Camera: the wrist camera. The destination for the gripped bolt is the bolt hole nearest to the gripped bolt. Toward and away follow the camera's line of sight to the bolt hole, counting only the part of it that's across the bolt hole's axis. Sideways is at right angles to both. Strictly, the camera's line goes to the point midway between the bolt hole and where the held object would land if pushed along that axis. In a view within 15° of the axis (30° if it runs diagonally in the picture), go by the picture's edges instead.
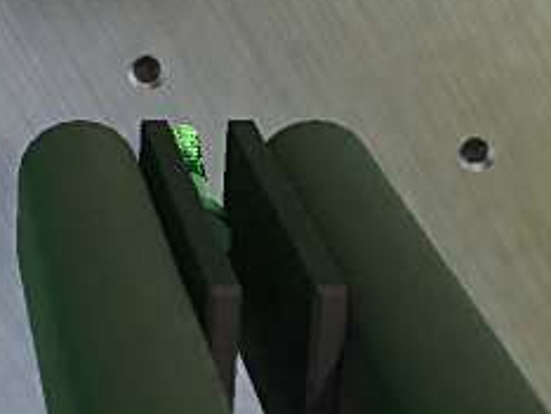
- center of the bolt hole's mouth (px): (147, 72)
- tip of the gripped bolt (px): (183, 137)
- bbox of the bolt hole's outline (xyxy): [133, 59, 162, 85]
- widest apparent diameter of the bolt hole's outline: 29 px
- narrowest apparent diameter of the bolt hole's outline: 26 px
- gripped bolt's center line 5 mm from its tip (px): (186, 157)
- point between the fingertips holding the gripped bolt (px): (191, 209)
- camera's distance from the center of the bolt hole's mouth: 18.1 cm
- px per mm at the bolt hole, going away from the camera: 8.0

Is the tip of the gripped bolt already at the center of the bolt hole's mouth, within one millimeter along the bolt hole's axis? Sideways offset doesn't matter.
no
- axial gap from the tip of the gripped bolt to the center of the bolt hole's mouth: 17.8 mm
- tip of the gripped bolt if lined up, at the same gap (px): (180, 146)
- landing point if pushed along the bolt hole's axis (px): (150, 64)

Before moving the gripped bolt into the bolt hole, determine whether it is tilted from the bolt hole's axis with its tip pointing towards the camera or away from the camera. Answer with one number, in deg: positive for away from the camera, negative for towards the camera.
+8

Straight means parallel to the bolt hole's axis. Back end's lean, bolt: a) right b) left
b

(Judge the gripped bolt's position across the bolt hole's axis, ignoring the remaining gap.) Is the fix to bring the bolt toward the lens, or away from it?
Away from the lens, 0.7 mm.

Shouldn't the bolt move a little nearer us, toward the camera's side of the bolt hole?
No

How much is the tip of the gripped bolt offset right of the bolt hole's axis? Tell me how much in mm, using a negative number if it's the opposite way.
+0.6
